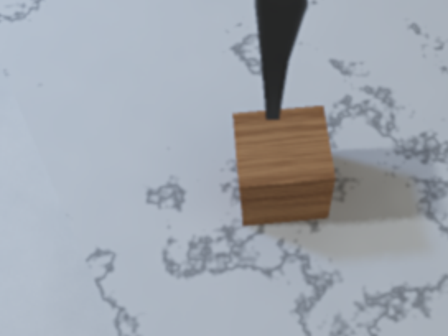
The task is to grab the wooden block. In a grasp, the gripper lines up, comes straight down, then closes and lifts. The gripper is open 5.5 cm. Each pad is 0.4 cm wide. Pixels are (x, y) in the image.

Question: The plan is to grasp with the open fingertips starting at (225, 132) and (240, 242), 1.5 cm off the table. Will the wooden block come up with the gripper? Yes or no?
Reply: No
